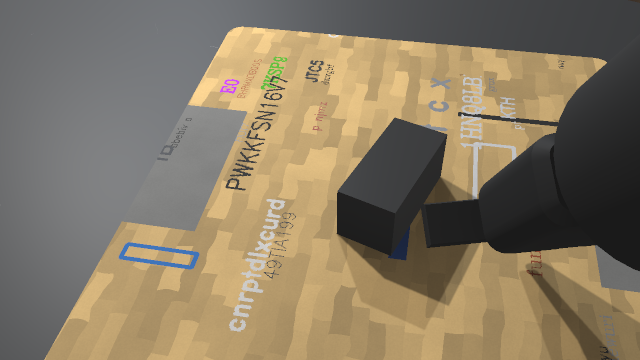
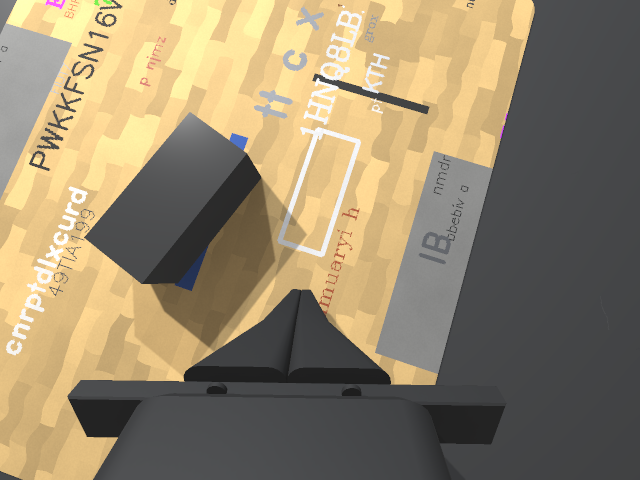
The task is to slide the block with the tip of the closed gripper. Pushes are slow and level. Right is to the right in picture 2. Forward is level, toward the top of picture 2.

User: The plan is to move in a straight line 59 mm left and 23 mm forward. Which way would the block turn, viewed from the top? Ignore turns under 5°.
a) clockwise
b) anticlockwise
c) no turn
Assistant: a
